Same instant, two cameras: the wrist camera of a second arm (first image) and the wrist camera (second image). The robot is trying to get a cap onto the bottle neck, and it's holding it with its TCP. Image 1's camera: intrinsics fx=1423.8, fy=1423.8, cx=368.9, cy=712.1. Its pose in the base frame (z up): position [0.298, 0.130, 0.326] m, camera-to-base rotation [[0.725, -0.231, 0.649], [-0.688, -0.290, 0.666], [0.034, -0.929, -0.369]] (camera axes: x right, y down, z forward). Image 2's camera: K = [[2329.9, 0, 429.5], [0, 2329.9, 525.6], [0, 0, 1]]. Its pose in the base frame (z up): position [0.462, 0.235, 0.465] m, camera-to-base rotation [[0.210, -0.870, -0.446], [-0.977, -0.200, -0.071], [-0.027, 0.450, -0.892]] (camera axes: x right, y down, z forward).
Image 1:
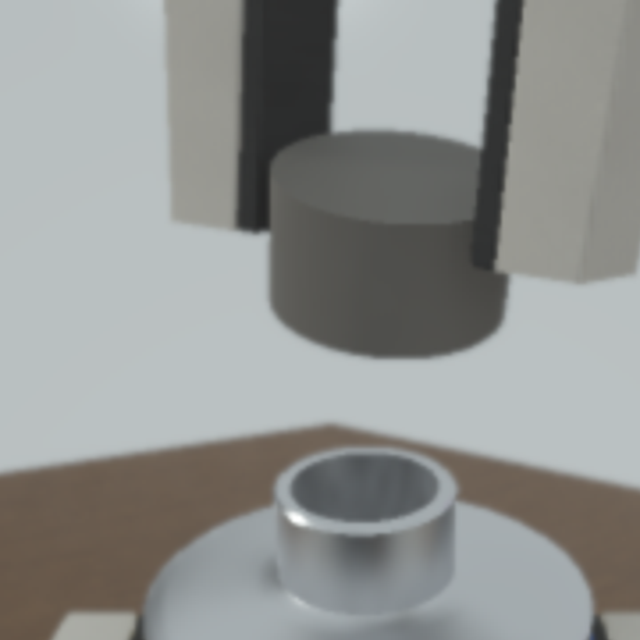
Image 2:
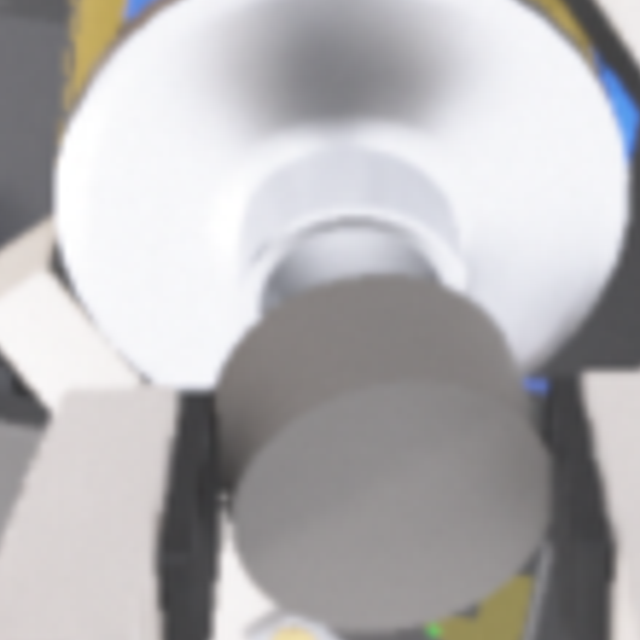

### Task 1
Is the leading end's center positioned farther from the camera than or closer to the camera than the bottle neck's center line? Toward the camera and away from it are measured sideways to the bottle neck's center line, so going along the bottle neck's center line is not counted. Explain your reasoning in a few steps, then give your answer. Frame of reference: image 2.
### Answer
Image 2: leading end at x=364, y=399, bottle neck at x=352, y=309
Image 1: leading end at x=387, y=305, bottle neck at x=364, y=486
Let g be the gap along the axis, d the offset away from image 2's camera, and s the offset to the right in image 2
s ≈ 0.3 mm
In image 2 it looks 6.4 mm out along the axis: 0.58 g + 0.81 d = 6.4
In image 1 it looks 16.8 mm out along the axis: 0.89 g - 0.39 d - 0.25 s = 16.8
Solving: g = 17.1 mm, d = -4.3 mm
Answer: Closer

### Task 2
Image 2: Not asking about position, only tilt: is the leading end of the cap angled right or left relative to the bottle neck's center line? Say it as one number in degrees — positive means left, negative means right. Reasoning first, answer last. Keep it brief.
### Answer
Leading end at x=364, y=399
10 mm back along its center line: x=388, y=489
If it were straight, that would be at x=372, y=488
The difference has a component of 16.0 px right
At about 14.63 px/mm, that's 16.0 / 14.63 = 1.1 mm
Its tail end leans asin(1.1 / 10) = 6° that way, so its leading end points left
Answer: +6
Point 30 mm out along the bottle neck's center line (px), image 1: x=356, y=176
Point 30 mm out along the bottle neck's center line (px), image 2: x=374, y=564
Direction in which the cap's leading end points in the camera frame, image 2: [-0.18, -0.66, 0.73]
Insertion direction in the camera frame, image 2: [-0.08, -0.65, 0.75]
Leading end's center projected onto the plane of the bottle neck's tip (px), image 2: x=352, y=263
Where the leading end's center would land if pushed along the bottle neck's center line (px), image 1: x=389, y=469

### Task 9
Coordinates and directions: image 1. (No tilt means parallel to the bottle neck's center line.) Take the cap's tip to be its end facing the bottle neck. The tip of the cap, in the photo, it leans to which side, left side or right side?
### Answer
left

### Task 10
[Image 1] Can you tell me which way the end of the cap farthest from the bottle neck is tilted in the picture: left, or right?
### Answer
Right
